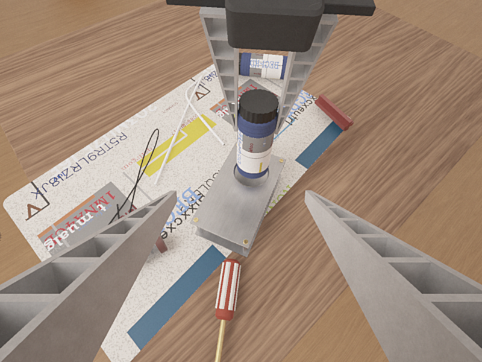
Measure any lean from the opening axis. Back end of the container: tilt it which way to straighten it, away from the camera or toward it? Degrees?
Toward the camera, 6°

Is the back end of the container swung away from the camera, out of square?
Yes

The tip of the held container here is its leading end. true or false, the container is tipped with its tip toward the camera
true
